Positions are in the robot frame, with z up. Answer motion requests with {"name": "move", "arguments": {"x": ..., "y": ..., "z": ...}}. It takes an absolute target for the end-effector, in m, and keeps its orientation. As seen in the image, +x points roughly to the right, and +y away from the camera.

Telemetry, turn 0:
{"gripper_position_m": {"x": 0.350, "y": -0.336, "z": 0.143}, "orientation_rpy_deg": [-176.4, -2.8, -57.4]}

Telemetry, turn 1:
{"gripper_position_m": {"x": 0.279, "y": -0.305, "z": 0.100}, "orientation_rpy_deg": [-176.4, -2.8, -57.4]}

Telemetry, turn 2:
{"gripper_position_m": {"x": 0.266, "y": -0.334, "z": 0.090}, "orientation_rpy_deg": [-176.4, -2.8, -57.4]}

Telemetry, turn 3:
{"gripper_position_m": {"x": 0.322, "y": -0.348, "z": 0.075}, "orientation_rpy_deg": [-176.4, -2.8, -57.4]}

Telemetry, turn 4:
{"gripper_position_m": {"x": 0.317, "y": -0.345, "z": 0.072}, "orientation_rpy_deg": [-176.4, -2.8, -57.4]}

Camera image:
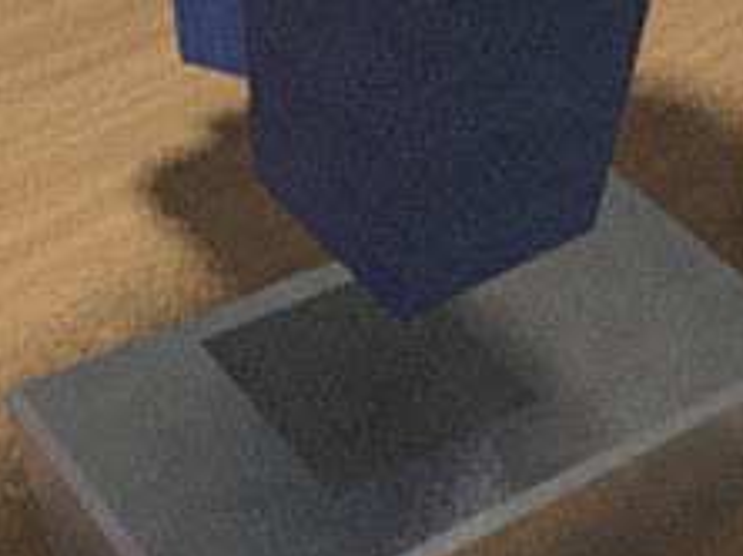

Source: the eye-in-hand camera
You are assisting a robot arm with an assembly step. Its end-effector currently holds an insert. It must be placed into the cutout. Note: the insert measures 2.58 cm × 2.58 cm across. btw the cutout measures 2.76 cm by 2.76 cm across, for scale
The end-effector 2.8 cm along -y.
{"name": "move", "arguments": {"x": 0.317, "y": -0.373, "z": 0.072}}
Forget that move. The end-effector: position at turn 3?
{"x": 0.322, "y": -0.348, "z": 0.075}
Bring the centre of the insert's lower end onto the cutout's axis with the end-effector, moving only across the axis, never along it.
{"name": "move", "arguments": {"x": 0.311, "y": -0.355, "z": 0.072}}
